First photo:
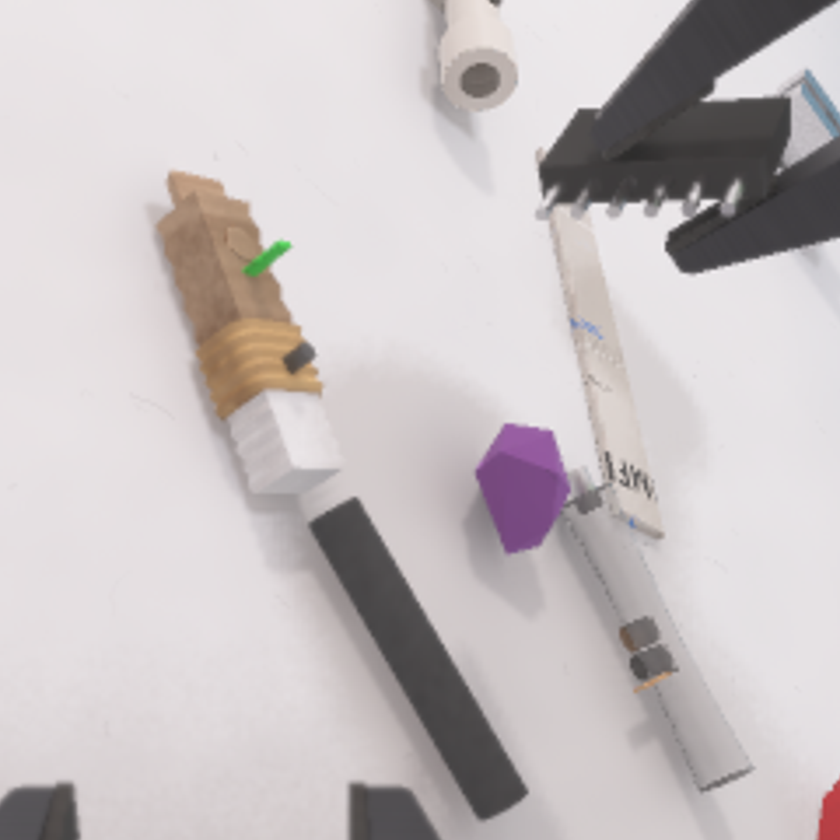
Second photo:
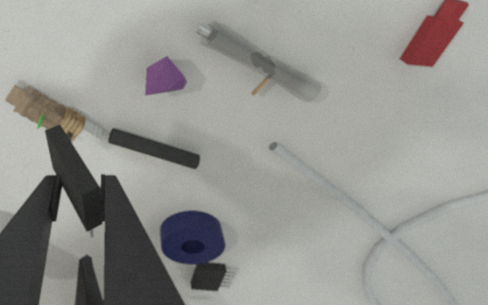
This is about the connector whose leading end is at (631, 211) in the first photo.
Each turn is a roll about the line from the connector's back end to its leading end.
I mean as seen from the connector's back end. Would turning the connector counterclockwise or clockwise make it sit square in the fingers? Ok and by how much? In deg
Clockwise, 28°

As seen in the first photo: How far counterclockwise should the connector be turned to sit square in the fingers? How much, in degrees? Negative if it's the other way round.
28

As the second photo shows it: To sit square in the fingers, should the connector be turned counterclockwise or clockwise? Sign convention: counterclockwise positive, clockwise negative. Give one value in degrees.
-28

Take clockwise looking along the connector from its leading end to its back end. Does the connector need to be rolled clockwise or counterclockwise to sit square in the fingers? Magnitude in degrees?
Counterclockwise, 28°
